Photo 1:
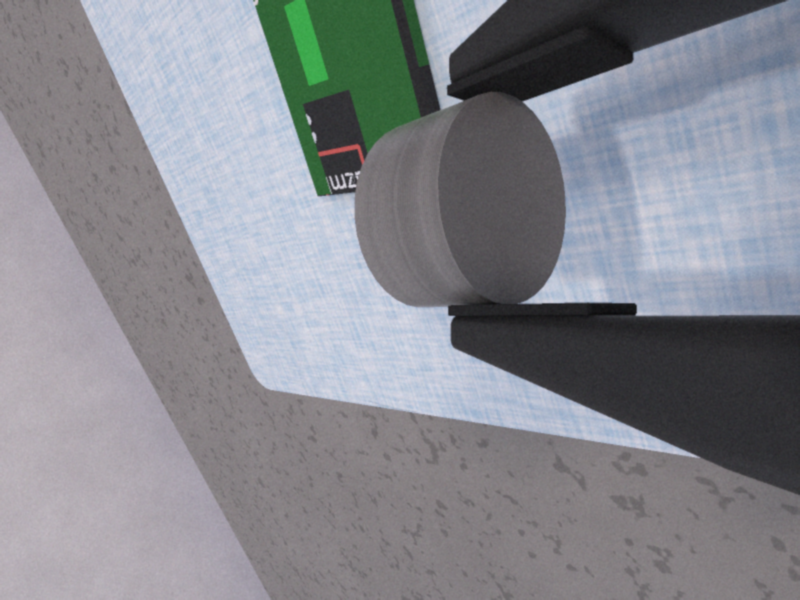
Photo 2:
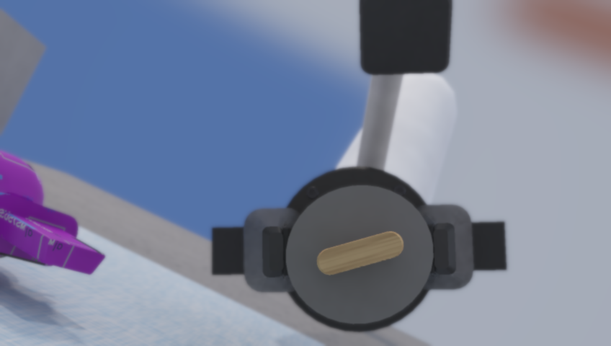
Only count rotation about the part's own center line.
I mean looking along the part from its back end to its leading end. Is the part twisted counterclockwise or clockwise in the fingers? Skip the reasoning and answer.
Clockwise
